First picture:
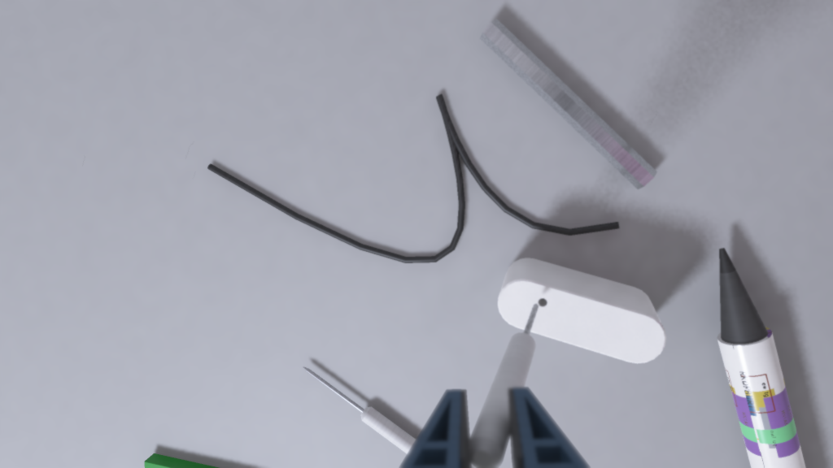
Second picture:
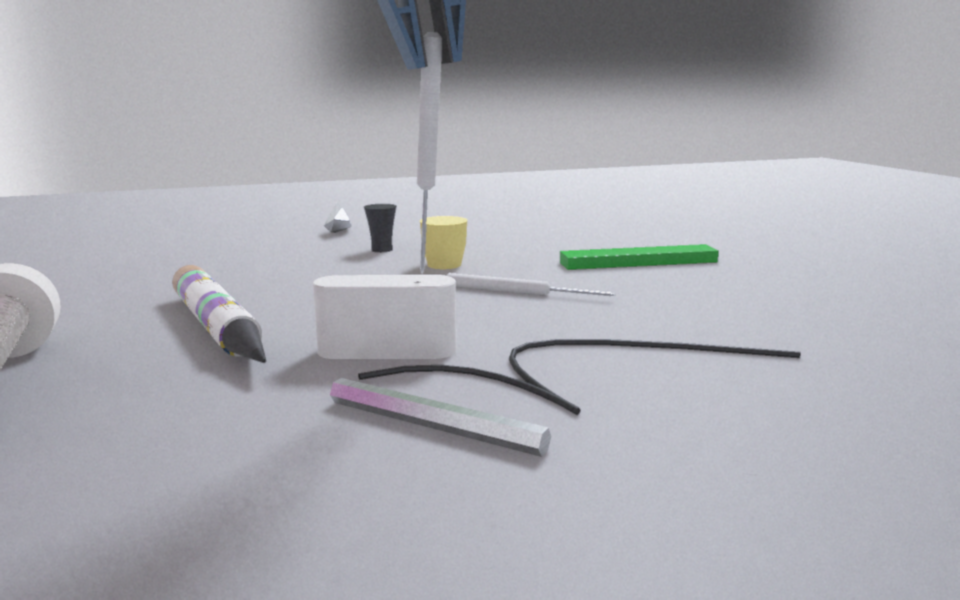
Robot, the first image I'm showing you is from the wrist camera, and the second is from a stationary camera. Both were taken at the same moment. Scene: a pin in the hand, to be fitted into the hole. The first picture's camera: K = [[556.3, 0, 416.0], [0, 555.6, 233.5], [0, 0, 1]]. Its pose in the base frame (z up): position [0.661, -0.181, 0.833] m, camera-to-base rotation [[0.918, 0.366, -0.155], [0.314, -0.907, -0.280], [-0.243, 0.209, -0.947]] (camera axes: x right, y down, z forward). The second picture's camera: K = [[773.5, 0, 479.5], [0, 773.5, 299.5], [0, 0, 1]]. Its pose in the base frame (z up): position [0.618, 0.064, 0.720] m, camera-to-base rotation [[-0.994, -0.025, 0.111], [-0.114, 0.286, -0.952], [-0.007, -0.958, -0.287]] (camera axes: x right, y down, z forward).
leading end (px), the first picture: (536, 303)
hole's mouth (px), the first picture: (542, 302)
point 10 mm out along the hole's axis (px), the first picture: (541, 311)
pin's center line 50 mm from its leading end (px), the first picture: (516, 361)
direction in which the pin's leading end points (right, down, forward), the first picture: [0.31, -0.21, 0.93]
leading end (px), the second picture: (422, 274)
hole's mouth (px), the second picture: (417, 282)
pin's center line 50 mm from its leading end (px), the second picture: (427, 154)
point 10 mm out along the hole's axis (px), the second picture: (416, 259)
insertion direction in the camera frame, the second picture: [0.01, 0.96, 0.29]
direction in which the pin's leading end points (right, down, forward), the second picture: [-0.06, 0.96, 0.27]
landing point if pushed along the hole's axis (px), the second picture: (422, 282)
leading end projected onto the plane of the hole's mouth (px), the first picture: (537, 300)

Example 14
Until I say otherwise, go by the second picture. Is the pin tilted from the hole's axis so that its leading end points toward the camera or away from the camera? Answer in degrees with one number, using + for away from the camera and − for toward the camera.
-0.8

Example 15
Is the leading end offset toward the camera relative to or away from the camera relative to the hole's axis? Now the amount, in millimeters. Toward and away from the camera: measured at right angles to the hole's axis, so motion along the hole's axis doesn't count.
toward, 0.2 mm

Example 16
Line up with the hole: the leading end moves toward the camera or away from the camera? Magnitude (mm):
away, 0.2 mm

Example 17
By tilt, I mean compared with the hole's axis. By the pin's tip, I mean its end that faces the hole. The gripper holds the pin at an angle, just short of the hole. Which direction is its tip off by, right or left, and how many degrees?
Left, 4.1 degrees

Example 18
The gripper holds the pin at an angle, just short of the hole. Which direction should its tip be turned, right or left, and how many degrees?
Right, 4.1 degrees

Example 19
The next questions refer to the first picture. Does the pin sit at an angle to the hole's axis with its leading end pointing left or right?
right

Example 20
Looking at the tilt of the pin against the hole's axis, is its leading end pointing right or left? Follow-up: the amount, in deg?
right, 4.2°
